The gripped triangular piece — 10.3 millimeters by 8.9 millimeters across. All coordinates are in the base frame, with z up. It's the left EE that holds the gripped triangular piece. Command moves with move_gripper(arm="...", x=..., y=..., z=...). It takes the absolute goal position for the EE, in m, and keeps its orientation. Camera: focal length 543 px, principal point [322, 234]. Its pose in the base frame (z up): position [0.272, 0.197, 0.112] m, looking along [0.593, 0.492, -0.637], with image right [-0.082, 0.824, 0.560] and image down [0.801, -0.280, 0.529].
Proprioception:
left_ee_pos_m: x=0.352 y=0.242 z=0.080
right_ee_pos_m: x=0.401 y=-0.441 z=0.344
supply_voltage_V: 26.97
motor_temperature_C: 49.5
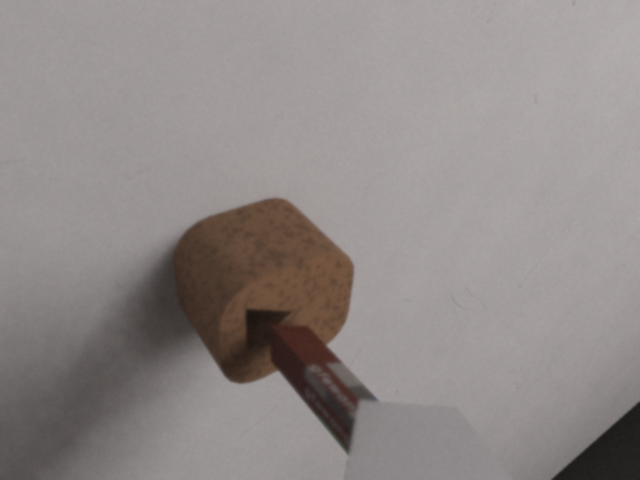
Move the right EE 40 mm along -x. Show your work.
Now at x=0.401 y=-0.441 z=0.344
Move by x=-0.040 y=0.000 z=0.000
x: 0.401 - 0.040 = 0.361
y: -0.441 + 0.000 = -0.441
z: 0.344 + 0.000 = 0.344
Answer: move_gripper(arm="right", x=0.361, y=-0.441, z=0.344)
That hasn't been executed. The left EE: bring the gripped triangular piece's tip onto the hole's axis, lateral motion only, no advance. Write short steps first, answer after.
Now at x=0.352 y=0.242 z=0.080
Move by x=-0.003 y=-0.003 z=0.000
x: 0.352 - 0.003 = 0.349
y: 0.242 - 0.003 = 0.239
z: 0.080 + 0.000 = 0.080
Answer: move_gripper(arm="left", x=0.349, y=0.239, z=0.080)
